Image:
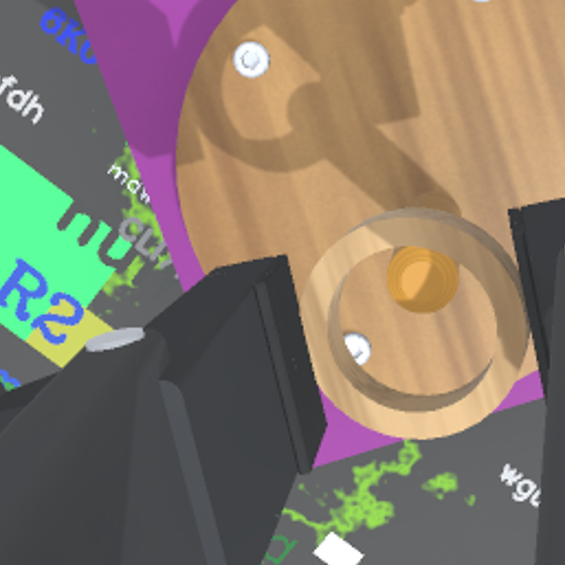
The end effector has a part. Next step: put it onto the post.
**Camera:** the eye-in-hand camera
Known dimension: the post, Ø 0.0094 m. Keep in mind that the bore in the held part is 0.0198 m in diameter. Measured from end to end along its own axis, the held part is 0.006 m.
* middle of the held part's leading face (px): [420, 316]
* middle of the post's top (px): [421, 281]
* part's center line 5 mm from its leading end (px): [412, 328]
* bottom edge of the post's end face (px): [421, 302]
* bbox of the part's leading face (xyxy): [312, 208, 530, 420]
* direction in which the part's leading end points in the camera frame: [0.14, -0.24, 0.96]
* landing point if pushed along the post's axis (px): [424, 293]
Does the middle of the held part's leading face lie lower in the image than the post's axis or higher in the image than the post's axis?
lower
